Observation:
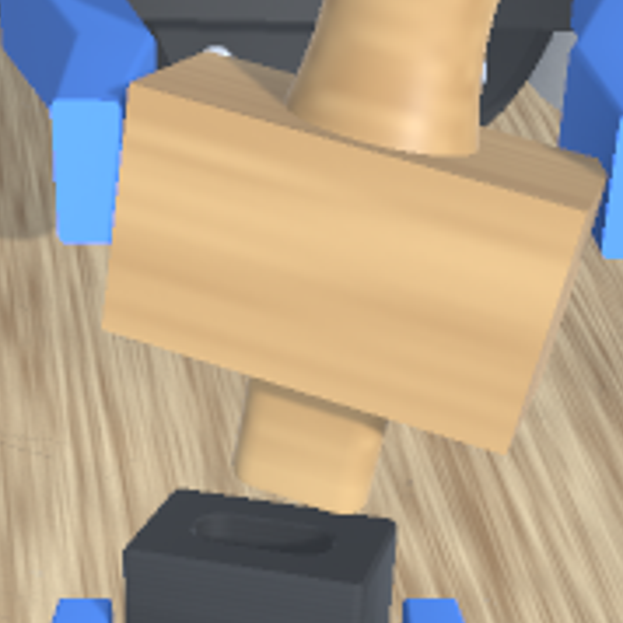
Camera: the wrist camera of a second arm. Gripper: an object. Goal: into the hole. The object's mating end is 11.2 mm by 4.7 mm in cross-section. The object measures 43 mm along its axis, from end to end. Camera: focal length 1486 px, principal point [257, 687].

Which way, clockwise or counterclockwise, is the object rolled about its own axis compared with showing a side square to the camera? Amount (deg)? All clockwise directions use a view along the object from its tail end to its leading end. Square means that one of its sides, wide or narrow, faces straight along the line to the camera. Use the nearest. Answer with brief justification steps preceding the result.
Across its leading end, its midline runs from [235, 467] to [361, 508]
Square to the camera, that would run from [232, 472] to [363, 502]
So it's rolled about 11° clockwise
=> Clockwise, 11°
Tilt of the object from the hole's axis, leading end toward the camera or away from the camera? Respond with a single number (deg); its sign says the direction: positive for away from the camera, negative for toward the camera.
3
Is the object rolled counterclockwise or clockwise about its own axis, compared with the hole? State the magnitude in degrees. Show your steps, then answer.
Across its leading end, its midline runs from [235, 467] to [361, 508]
Matched to the hole, that would run from [235, 468] to [361, 507]
So it's rolled about 2° clockwise
=> Clockwise, 2°
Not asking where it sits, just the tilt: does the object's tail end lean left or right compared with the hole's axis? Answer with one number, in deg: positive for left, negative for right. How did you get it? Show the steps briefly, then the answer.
Leading end at [298, 487]
30 mm back along its center line: [388, 94]
If it were straight, that would be at [316, 81]
The difference has a component of 71.1 px right
At about 14.73 px/mm, that's 71.1 / 14.73 = 4.8 mm
Its tail end leans asin(4.8 / 30) = 9° that way, so its leading end points left
=> -9
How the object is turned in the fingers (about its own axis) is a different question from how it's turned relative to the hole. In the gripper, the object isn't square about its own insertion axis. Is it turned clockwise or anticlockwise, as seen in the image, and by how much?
clockwise, 16°
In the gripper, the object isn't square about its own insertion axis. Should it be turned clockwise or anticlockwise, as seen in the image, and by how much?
anticlockwise, 16°
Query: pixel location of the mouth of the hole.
[263, 533]
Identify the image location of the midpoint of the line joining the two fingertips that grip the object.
[365, 181]
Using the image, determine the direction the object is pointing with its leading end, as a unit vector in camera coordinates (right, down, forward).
[-0.19, 0.81, 0.56]
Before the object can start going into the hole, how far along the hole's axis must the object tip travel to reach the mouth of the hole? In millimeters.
4.9 mm
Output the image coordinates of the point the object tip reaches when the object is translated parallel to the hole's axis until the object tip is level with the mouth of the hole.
[295, 544]
